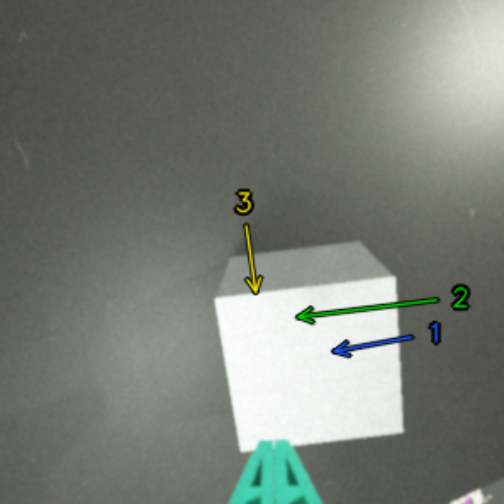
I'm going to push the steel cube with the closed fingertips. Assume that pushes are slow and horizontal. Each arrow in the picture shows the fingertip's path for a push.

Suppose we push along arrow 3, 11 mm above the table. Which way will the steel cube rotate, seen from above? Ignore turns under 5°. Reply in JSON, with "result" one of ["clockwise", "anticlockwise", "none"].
{"result": "anticlockwise"}
